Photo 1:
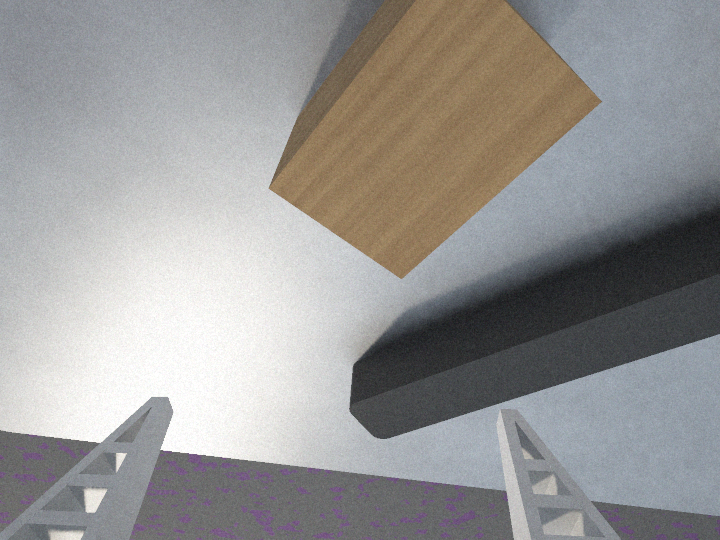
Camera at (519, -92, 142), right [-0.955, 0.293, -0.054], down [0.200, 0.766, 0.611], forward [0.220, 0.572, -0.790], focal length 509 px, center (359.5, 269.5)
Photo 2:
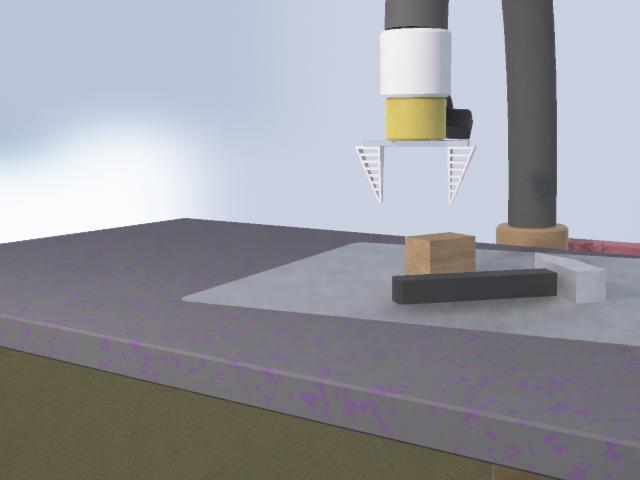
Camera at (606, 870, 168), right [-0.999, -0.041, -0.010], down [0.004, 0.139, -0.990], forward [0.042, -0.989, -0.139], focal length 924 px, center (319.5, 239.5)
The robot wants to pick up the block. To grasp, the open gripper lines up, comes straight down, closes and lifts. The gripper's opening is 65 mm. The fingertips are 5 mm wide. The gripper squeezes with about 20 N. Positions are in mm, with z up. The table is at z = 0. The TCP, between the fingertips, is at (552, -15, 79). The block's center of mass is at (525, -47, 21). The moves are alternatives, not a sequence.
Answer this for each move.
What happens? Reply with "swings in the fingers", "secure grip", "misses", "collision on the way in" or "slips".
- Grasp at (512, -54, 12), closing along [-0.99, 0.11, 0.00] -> collision on the way in
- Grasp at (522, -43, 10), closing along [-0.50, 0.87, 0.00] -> secure grip
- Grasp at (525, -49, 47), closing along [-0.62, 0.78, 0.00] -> misses
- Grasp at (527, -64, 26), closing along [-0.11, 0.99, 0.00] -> collision on the way in
